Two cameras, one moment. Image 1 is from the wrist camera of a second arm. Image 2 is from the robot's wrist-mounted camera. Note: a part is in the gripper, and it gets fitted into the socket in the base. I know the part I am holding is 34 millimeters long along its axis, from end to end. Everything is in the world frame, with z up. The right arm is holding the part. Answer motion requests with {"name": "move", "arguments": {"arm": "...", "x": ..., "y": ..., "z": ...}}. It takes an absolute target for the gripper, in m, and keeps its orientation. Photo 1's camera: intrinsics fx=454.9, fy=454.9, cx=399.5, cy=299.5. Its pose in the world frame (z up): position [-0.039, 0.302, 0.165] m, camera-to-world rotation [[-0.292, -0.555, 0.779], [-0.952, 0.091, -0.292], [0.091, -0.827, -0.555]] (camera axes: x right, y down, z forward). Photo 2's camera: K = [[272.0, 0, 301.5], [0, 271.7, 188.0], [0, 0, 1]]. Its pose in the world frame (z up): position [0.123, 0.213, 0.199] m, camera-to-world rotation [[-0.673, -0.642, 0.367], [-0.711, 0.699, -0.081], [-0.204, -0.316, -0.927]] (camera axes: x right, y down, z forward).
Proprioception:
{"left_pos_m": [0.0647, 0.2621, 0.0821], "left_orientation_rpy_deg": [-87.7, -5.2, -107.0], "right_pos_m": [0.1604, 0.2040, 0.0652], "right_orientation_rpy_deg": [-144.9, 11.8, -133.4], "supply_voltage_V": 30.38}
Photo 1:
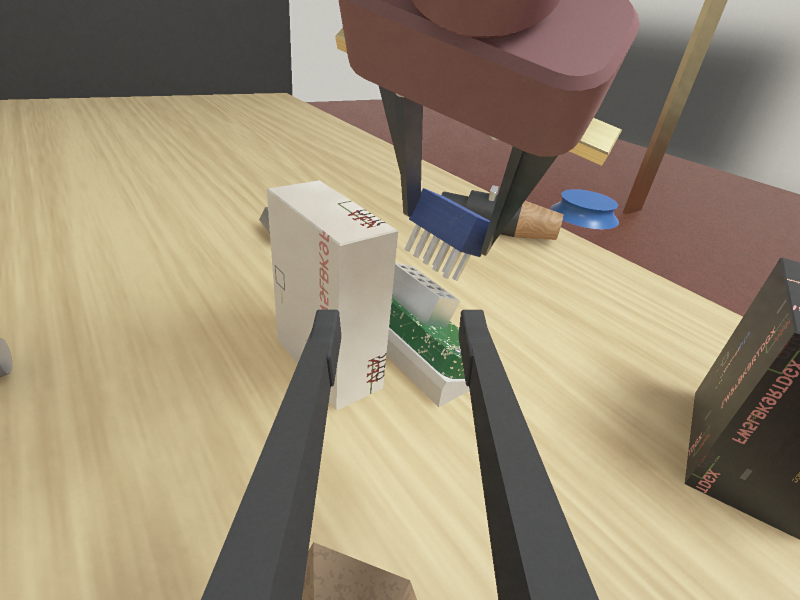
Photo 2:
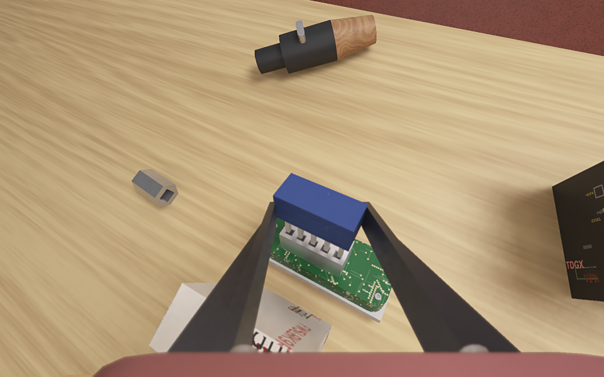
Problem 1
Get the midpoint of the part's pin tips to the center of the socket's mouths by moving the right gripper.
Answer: {"name": "move", "arguments": {"arm": "right", "x": 0.1628, "y": 0.2044, "z": 0.0538}}

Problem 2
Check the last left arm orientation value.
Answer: [-87.7, -5.2, -107.0]

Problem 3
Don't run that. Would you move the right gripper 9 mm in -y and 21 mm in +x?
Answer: {"name": "move", "arguments": {"arm": "right", "x": 0.1814, "y": 0.1950, "z": 0.0652}}
